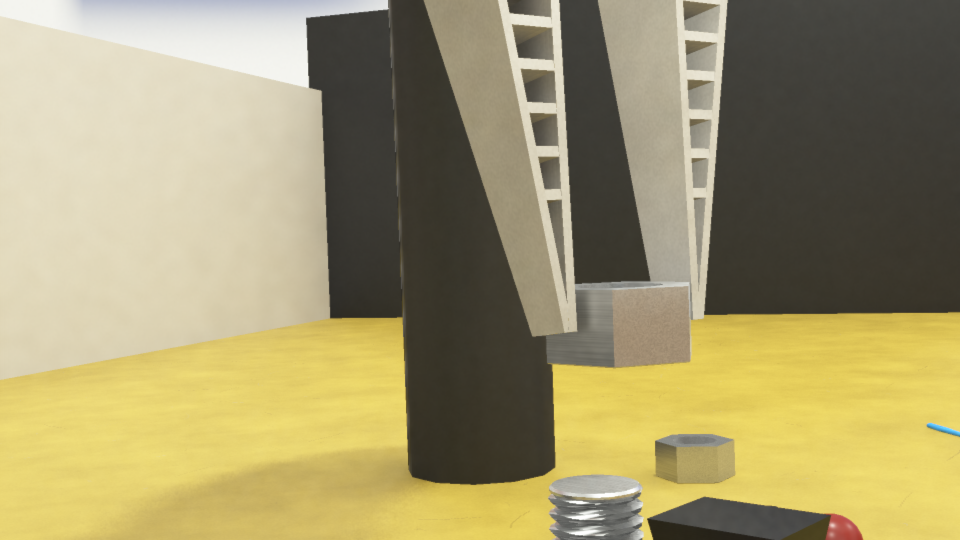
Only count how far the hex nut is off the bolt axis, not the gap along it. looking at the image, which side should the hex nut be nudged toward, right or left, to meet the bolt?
left

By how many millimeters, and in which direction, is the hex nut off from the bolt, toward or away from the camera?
29.1 mm away from the camera

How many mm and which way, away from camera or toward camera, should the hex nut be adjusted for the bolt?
29.1 mm toward the camera.
